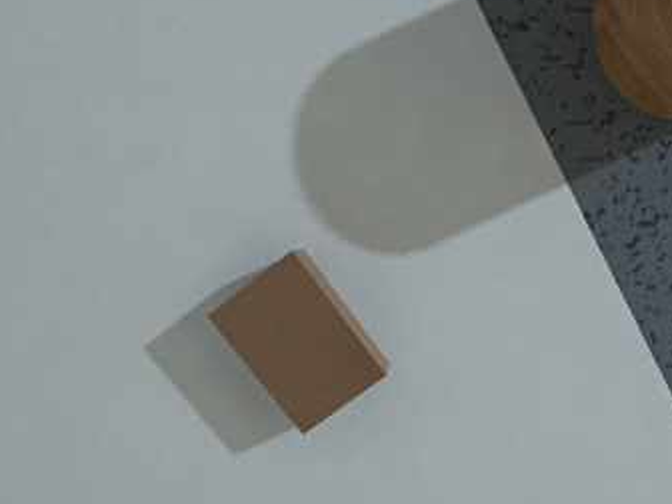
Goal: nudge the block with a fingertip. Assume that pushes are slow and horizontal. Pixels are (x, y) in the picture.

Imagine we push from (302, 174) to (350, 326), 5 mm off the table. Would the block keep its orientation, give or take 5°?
No
